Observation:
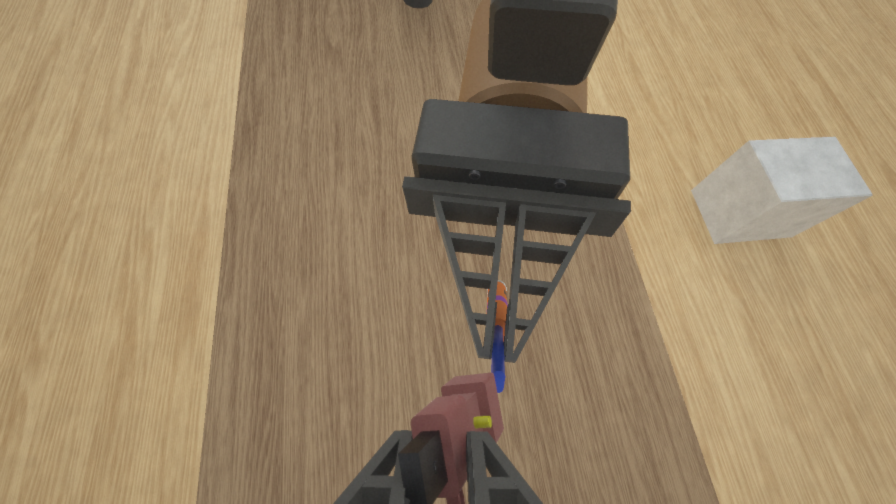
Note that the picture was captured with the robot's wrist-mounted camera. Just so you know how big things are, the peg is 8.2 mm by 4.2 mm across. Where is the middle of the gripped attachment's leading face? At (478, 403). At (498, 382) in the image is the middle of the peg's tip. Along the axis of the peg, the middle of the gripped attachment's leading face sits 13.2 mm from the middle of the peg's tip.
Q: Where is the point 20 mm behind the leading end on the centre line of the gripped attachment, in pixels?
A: (456, 428)
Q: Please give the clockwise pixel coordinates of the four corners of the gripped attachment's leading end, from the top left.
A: (452, 376), (493, 371), (504, 430), (462, 433)
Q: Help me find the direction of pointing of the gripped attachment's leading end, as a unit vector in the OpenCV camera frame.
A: [0.32, 0.03, 0.95]
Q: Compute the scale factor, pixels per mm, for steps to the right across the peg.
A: 3.1
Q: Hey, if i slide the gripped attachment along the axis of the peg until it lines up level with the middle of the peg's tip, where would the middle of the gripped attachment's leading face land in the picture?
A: (479, 379)
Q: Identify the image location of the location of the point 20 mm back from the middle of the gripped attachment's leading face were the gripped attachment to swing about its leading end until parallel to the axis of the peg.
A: (474, 450)
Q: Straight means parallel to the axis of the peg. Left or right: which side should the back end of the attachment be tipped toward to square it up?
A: Right
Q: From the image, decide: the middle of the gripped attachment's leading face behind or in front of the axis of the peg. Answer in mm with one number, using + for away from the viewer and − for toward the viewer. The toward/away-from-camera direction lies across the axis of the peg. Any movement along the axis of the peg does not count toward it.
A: -0.5
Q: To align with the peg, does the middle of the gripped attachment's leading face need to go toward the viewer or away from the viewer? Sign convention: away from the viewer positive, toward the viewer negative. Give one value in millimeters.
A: +0.5
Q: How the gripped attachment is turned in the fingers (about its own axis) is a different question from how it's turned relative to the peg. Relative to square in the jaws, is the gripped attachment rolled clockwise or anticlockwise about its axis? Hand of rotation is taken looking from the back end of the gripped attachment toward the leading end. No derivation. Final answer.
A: anticlockwise
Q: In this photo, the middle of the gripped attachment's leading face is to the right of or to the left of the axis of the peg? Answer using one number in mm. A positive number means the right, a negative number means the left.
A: -6.0
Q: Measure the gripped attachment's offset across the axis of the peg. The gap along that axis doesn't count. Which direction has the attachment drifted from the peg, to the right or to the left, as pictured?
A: It has drifted to the left.
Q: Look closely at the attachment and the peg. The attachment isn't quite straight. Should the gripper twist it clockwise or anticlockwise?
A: clockwise
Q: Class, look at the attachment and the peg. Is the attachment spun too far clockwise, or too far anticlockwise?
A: anticlockwise
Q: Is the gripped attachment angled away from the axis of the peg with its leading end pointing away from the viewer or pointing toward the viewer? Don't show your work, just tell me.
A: away
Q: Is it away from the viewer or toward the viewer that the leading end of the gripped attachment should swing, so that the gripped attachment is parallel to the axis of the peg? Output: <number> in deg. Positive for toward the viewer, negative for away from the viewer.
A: +14.4
